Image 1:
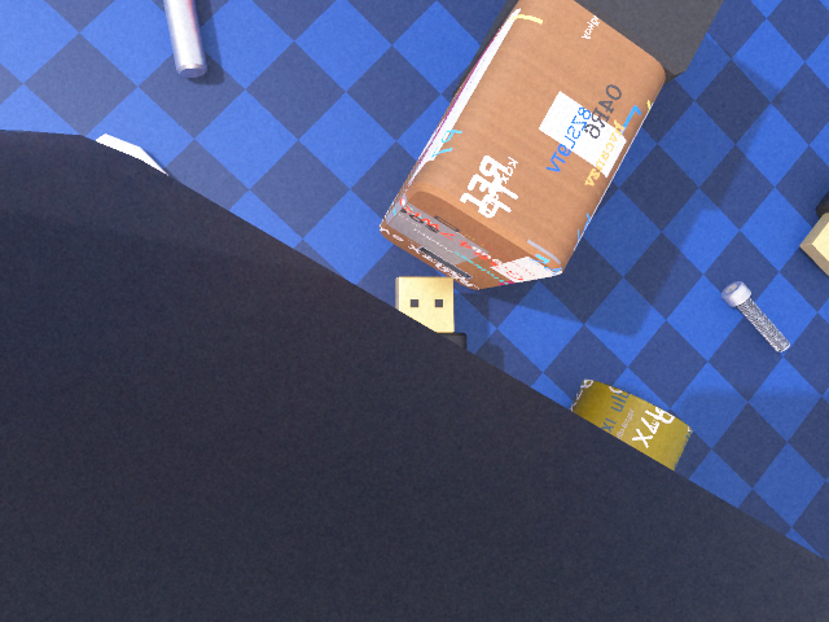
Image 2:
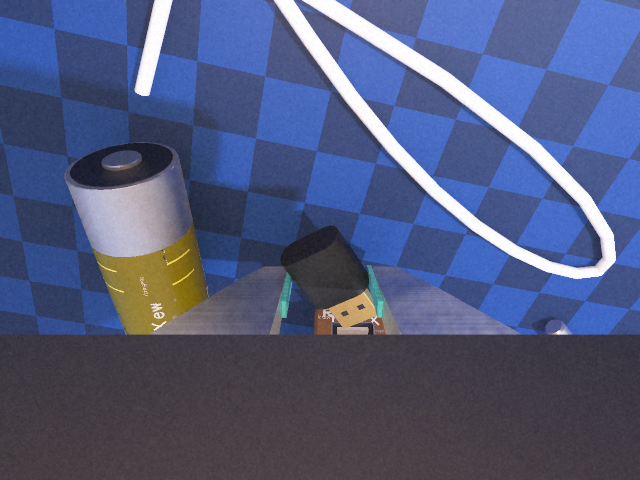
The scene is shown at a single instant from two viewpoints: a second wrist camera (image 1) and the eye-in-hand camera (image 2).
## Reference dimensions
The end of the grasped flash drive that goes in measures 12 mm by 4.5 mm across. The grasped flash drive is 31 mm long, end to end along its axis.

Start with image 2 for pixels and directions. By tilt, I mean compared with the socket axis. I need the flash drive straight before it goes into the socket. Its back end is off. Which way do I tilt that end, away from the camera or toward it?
Away from the camera.

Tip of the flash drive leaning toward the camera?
No

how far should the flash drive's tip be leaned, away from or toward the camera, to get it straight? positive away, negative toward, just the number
-3.7°

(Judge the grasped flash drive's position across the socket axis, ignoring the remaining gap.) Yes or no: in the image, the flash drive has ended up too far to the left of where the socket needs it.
No

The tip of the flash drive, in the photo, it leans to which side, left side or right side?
right

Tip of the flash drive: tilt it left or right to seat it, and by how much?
Left by 29.9°

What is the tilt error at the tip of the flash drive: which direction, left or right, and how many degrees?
Right, 29.9°
